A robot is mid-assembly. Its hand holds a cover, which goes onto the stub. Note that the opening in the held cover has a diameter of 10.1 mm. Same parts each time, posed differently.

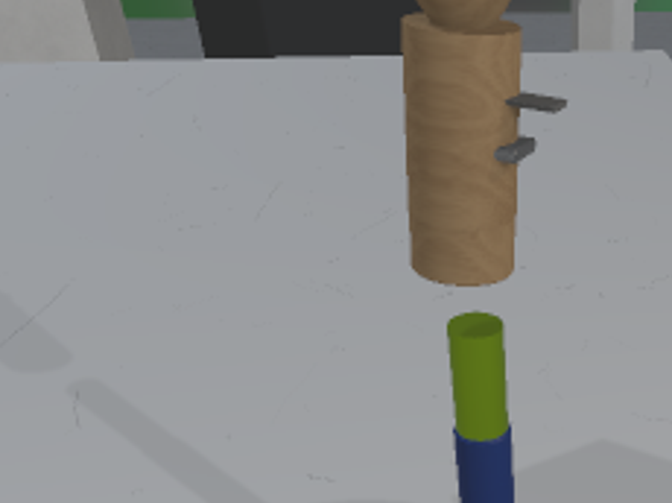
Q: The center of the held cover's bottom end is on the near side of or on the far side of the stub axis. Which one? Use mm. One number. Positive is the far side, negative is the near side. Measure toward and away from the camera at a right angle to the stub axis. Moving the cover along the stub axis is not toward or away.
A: -0.8
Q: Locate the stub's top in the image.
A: (475, 324)
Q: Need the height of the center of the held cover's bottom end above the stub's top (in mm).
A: 10.3 mm

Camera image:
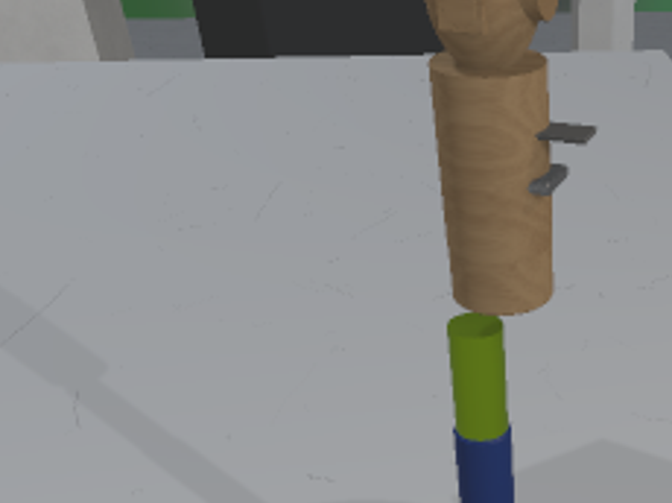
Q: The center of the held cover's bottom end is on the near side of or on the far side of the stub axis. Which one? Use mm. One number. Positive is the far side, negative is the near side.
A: -1.7
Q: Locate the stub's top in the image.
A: (475, 324)
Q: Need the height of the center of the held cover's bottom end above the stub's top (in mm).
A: 6.2 mm

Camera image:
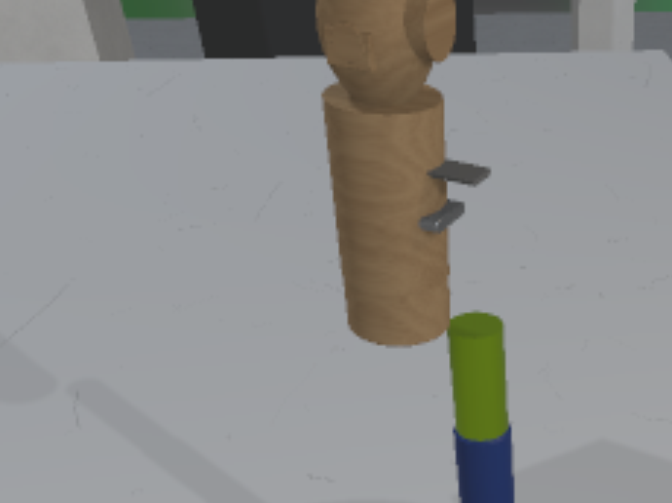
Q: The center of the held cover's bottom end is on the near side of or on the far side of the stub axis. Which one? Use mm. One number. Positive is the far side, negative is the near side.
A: -2.5
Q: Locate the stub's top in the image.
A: (475, 324)
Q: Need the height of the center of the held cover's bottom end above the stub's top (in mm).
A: 2.4 mm

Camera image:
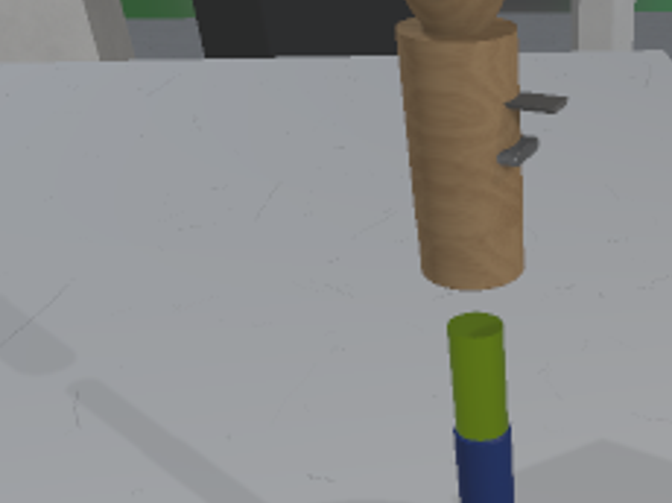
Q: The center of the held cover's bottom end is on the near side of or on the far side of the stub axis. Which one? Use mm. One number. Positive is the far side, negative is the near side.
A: -1.3
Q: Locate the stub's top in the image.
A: (475, 324)
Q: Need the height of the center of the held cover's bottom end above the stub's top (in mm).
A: 10.3 mm

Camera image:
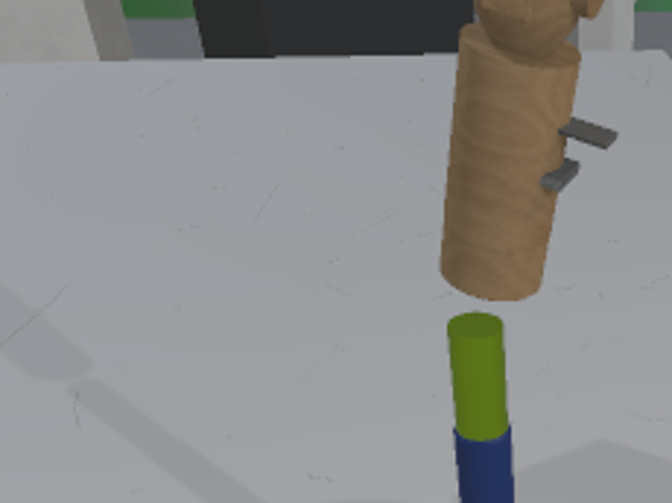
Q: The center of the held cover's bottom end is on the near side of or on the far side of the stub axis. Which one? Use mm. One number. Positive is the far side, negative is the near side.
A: -2.4
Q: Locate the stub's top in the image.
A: (475, 324)
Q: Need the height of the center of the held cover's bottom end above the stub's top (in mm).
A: 9.6 mm

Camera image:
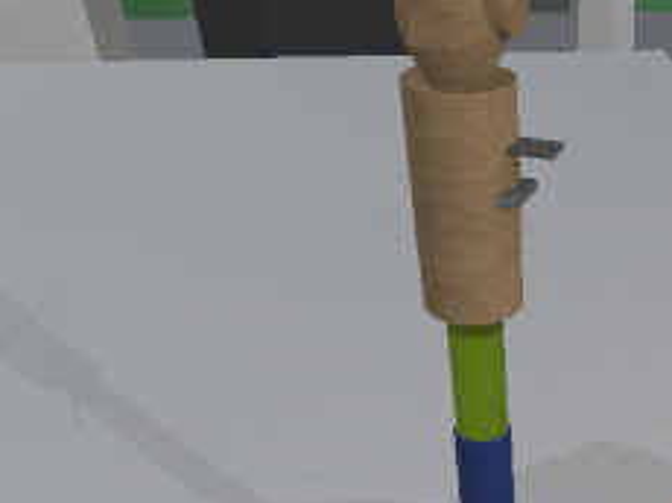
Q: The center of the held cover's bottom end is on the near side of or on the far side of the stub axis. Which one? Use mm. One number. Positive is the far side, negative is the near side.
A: 0.0
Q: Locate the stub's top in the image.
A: (475, 324)
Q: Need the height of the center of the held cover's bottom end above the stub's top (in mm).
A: 3.8 mm

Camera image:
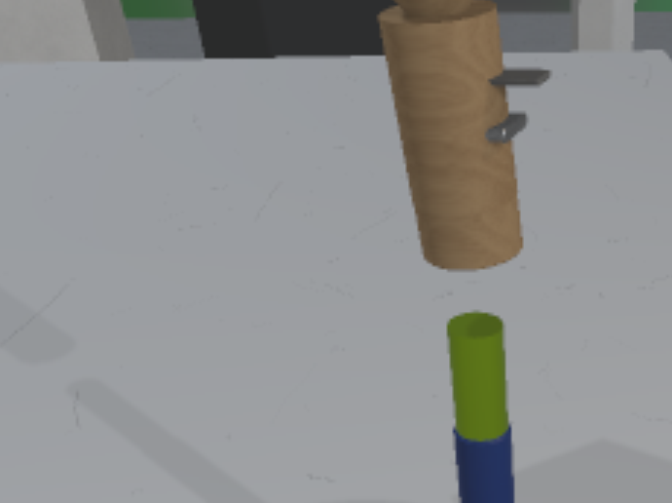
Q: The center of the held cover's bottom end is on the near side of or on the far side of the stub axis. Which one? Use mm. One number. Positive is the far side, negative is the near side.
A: 3.4
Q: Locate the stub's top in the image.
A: (475, 324)
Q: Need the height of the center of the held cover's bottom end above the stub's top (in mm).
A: 11.3 mm

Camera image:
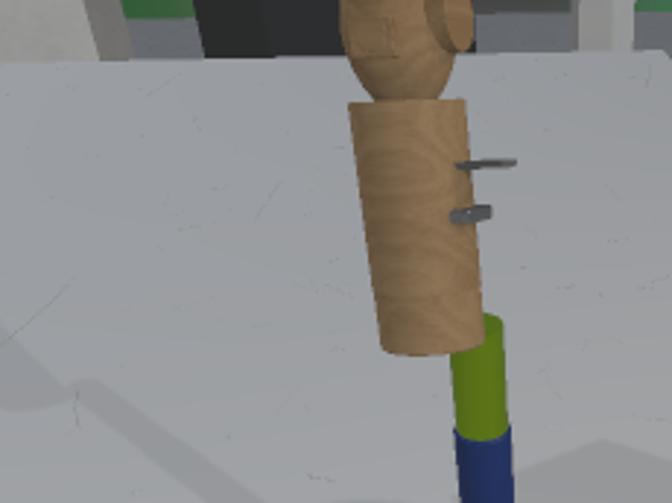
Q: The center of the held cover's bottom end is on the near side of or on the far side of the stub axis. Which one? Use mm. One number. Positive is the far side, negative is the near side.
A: -10.6
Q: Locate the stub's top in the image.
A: (475, 324)
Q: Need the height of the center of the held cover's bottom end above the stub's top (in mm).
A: 2.4 mm
